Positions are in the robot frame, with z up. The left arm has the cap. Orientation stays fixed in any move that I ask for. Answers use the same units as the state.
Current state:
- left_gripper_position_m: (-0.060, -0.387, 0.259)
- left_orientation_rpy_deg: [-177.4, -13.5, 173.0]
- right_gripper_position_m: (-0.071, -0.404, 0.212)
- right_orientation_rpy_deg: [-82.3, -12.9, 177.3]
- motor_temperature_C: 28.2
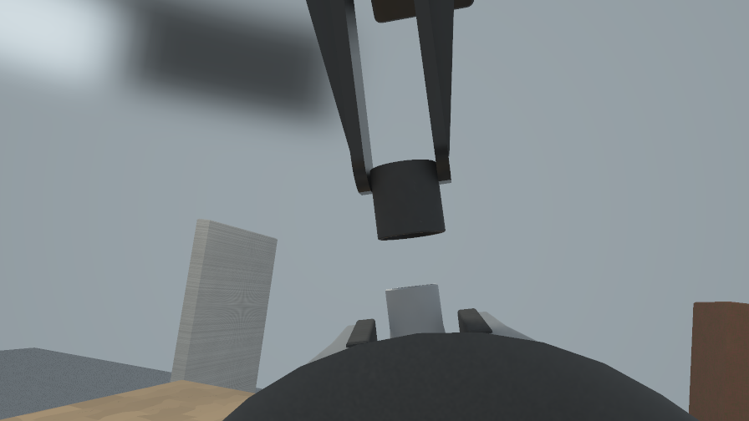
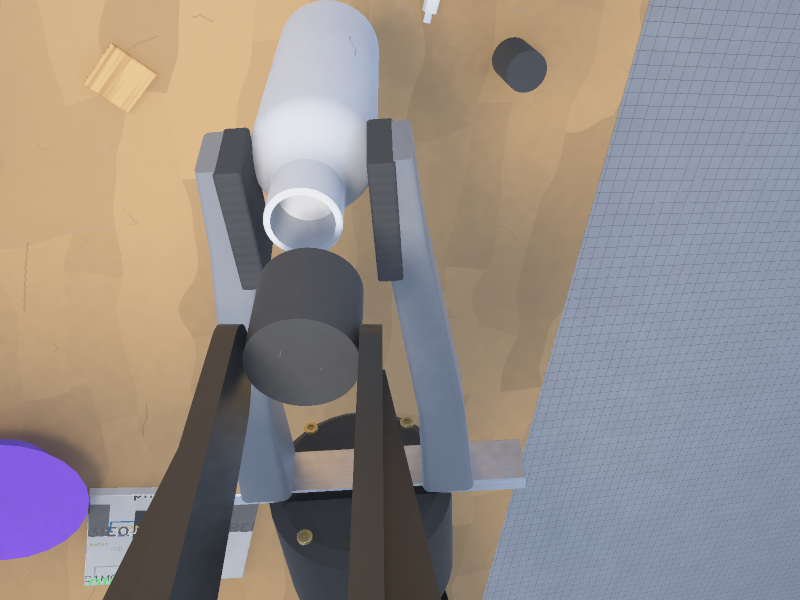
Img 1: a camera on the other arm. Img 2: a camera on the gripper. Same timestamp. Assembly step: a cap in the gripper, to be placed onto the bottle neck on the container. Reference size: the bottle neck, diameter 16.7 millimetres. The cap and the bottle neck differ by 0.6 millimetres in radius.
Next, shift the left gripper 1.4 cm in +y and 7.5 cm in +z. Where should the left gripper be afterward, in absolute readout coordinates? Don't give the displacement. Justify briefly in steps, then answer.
Now at (-0.060, -0.387, 0.259)
Move by (0.000, 0.014, 0.075)
x: -0.060 + 0.000 = -0.060
y: -0.387 + 0.014 = -0.373
z: 0.259 + 0.075 = 0.334
Final answer: (-0.060, -0.373, 0.334)
